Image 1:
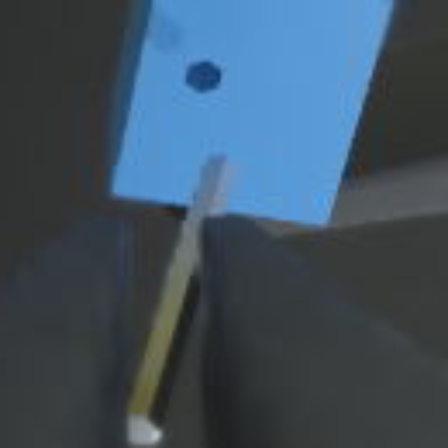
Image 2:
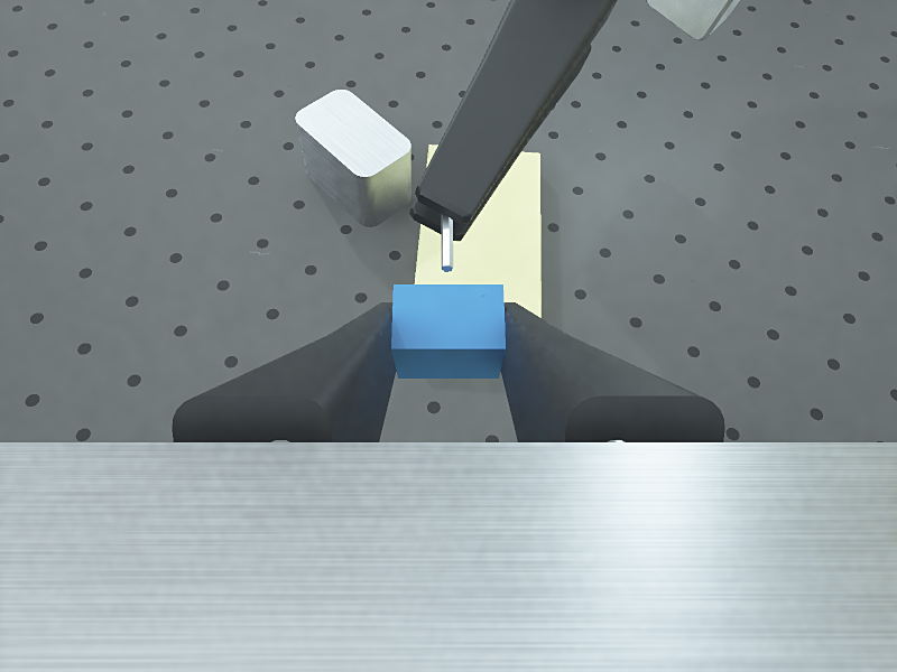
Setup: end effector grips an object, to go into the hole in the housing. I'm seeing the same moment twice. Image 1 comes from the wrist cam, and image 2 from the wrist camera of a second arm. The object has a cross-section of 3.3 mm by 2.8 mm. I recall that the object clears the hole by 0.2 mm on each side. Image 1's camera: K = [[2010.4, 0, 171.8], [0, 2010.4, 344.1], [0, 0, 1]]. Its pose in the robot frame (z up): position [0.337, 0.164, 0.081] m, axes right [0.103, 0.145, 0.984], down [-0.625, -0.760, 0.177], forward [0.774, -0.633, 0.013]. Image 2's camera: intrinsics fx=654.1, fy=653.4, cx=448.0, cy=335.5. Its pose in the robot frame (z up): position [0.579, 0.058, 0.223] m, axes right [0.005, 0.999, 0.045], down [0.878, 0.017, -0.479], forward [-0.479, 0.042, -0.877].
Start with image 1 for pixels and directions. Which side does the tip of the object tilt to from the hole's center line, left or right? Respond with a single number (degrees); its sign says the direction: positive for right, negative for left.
11
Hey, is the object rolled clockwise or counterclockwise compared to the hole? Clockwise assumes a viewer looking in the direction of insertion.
clockwise
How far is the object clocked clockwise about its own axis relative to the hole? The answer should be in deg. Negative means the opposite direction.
12
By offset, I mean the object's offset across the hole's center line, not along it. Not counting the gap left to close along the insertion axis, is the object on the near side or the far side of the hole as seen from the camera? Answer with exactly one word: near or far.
far
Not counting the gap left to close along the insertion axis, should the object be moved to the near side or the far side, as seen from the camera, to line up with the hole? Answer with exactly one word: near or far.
near
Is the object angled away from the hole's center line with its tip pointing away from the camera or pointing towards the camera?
away
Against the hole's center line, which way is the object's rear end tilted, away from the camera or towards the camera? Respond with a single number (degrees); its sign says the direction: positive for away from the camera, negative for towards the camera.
-3
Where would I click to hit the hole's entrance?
[203, 76]
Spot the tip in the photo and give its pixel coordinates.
[219, 168]
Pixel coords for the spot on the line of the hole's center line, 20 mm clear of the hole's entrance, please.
[210, 205]
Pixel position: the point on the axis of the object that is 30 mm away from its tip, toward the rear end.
[155, 378]
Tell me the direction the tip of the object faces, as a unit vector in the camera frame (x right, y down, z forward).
[0.18, -0.60, 0.78]
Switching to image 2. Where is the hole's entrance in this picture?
[456, 310]
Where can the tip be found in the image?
[447, 269]
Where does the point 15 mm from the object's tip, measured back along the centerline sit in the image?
[447, 225]
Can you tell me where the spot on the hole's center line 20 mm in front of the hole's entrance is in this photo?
[455, 241]
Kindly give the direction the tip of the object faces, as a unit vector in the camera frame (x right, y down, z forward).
[0.00, 0.84, -0.55]
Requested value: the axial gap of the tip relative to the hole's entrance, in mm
10.9 mm
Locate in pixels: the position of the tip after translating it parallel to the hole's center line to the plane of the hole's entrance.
[447, 307]
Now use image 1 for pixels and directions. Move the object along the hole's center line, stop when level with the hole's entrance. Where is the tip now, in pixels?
[215, 99]
